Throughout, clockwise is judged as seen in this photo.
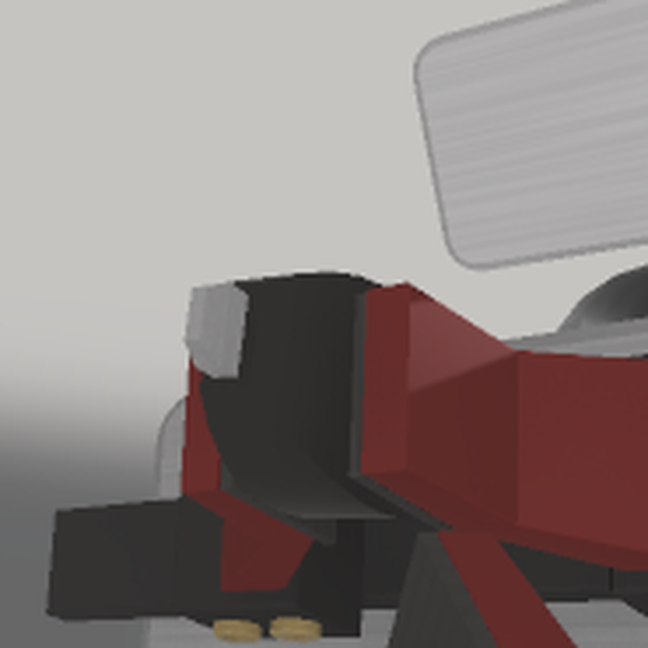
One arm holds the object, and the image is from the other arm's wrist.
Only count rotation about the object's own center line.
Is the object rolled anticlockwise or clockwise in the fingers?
clockwise
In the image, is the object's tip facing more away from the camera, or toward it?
toward
